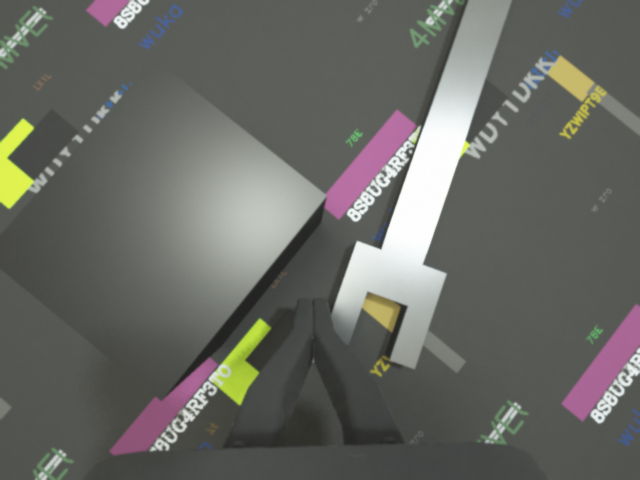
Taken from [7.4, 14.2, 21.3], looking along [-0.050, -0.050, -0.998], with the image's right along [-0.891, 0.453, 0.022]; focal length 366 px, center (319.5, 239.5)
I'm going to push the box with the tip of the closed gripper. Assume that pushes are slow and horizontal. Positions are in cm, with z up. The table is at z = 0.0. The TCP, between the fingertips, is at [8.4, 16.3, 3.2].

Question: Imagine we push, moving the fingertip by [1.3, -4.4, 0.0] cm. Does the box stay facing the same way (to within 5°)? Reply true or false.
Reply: false

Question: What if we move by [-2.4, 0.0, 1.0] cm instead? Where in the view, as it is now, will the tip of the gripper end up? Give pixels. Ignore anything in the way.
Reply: [358, 292]

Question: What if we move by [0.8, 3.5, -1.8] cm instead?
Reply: [328, 375]

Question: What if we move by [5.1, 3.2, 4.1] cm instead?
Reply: [229, 470]
